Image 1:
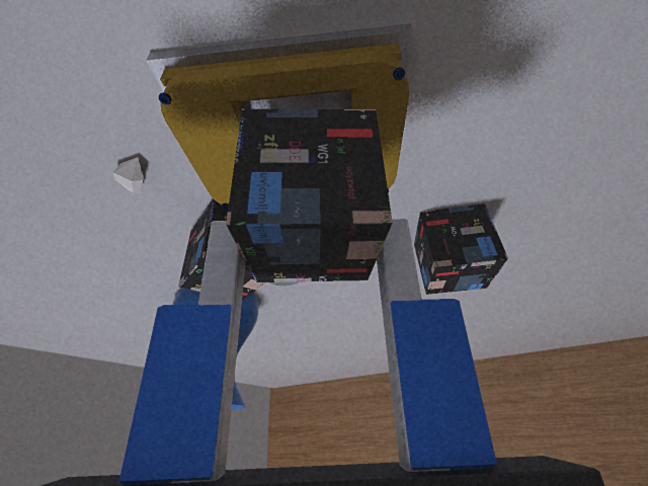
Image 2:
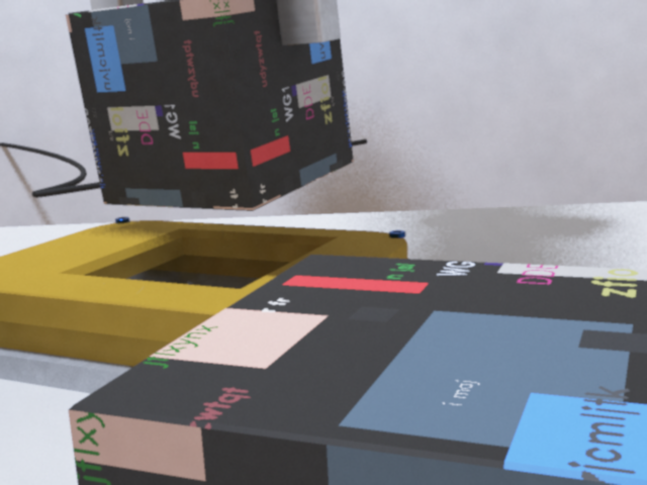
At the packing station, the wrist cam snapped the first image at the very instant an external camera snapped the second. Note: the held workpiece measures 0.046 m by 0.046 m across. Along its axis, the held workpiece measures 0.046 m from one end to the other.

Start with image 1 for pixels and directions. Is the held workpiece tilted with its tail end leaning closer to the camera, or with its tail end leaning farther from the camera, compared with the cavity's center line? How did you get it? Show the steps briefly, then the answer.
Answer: If it were straight, the held workpiece would be seen about 42° from end-on
It's seen about 47° from end-on
Its tail end leans 47 - 42 = 5° farther from the camera, so its leading end points closer to the camera
Answer: Farther
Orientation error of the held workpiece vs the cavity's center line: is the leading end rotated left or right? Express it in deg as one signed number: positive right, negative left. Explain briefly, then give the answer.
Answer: Leading end at [310, 156]
30 mm back along its center line: [311, 218]
If it were straight, that would be at [312, 213]
The difference has a component of 1.6 px left
At about 2.76 px/mm, that's 1.6 / 2.76 = 0.6 mm
Its tail end leans asin(0.6 / 30) = 1° that way, so its leading end points right
Answer: +1
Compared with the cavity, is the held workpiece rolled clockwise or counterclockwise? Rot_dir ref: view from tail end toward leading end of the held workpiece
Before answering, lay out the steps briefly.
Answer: Across its leading end, its midline runs from [254, 156] to [366, 155]
Matched to the cavity, that would run from [255, 160] to [366, 151]
So it's rolled about 6° clockwise
Answer: Clockwise
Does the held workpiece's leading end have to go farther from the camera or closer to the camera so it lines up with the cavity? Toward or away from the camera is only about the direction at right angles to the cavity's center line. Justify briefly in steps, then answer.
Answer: Image 1: leading end at [310, 156], cavity at [303, 146]
Image 2: leading end at [232, 183], cavity at [205, 254]
Let g be the gap along the axis, d the offset away from image 1's camera, and s the offset to the right in image 1
s ≈ 3.2 mm
In image 1 it looks 3.8 mm out along the axis: 0.64 g + 0.77 d - 0.01 s = 3.8
In image 2 it looks 17.6 mm out along the axis: 0.97 g - 0.17 d - 0.15 s = 17.6
Solving: g = 17.0 mm, d = -9.2 mm
Answer: Farther
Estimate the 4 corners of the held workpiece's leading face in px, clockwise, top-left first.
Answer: [241, 108], [375, 108], [359, 189], [263, 190]
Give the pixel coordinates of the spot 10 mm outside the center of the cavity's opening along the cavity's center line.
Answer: [303, 161]
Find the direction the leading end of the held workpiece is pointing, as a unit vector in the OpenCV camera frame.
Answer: [-0.03, -0.89, 0.45]
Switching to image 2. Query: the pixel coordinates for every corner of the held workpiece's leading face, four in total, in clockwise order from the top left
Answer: [103, 204], [216, 161], [353, 162], [253, 211]
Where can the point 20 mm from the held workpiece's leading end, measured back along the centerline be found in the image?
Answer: [220, 105]
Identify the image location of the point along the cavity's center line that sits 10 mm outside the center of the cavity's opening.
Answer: [202, 215]
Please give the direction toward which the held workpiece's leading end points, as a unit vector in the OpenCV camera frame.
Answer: [0.12, 0.95, 0.30]
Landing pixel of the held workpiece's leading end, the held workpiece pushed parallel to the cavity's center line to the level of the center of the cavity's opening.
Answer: [237, 247]
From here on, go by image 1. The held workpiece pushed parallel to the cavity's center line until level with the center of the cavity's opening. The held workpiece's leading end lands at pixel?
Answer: [309, 129]
